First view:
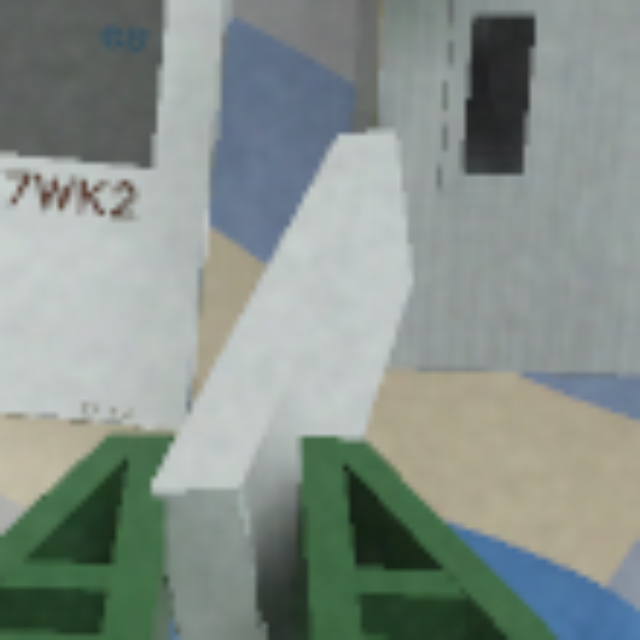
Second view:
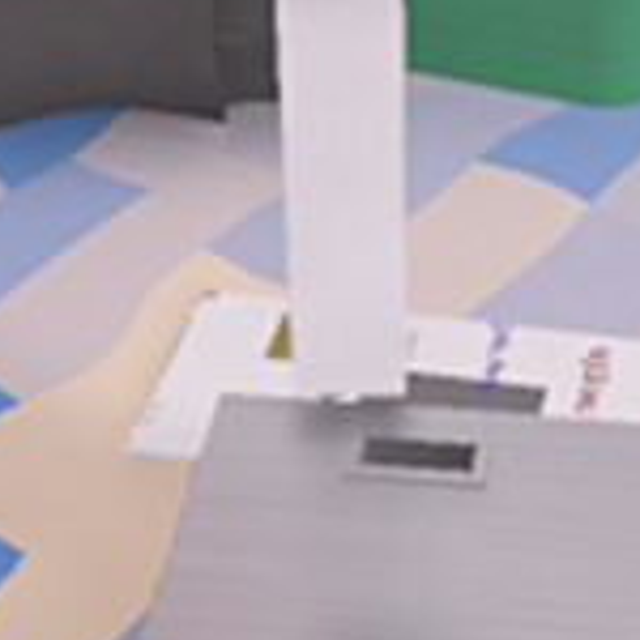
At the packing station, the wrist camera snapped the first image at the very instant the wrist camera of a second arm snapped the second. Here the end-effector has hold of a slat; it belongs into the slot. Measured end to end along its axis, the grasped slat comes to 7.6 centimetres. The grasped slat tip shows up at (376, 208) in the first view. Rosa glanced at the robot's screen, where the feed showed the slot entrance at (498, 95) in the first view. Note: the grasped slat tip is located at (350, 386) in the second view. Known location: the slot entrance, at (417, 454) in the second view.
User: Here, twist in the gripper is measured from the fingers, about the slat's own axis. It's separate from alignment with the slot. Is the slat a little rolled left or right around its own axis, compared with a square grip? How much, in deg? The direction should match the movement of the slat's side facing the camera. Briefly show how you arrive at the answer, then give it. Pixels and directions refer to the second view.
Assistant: Across its tip, its midline runs from (294, 386) to (405, 385)
Square in the fingers, that would run from (295, 382) to (404, 389)
So it's rolled about 9° right
So: 9° right
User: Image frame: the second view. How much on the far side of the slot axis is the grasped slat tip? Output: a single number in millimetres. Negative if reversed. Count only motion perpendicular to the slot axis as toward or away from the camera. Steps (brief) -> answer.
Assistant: The second view: tip at (350, 386), slot at (417, 454)
The first view: tip at (376, 208), slot at (498, 95)
Let g be the gap along the axis, d the offset away from the second view's camera, and s the offset to the right in the second view
s ≈ -9.3 mm
In the second view it looks 10.5 mm out along the axis: 0.75 g + 0.66 d + 0.01 s = 10.5
In the first view it looks -16.1 mm across the axis (right is positive): -0.96 d + 0.28 s = -16.1
Solving: g = 1.8 mm, d = 14.1 mm
So: 14.1
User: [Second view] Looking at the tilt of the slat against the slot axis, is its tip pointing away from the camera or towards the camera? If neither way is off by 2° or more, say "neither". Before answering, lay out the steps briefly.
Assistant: If it were straight, the slat would be seen about 51° from end-on
It's seen about 62° from end-on
Its tail end leans 62 - 51 = 11° away from the camera, so its tip points towards the camera
So: towards
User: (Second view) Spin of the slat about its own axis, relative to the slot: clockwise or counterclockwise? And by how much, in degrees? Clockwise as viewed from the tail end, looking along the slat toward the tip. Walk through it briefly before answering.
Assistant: Across its tip, its midline runs from (294, 386) to (405, 385)
Matched to the slot, that would run from (295, 382) to (404, 389)
So it's rolled about 9° counterclockwise
So: 9° counterclockwise
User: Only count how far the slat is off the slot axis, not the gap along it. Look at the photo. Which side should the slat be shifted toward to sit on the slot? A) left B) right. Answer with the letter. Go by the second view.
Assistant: B
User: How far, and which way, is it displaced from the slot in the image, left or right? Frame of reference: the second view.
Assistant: 9.3 mm left
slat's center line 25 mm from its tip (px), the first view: (338, 300)
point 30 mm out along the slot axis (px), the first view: (542, 193)
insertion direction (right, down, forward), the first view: [-0.02, -0.39, 0.92]
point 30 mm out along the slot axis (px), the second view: (410, 286)
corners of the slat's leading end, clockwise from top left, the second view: (295, 377), (405, 376), (405, 395), (294, 396)
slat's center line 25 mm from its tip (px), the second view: (346, 230)
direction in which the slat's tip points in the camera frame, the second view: [-0.01, 0.83, 0.55]
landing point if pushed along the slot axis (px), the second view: (350, 396)
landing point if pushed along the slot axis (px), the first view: (375, 201)
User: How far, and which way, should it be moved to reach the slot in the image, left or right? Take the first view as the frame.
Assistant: 15.3 mm right
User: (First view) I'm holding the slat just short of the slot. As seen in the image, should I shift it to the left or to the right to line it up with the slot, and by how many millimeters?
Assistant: To the right, 15.3 mm
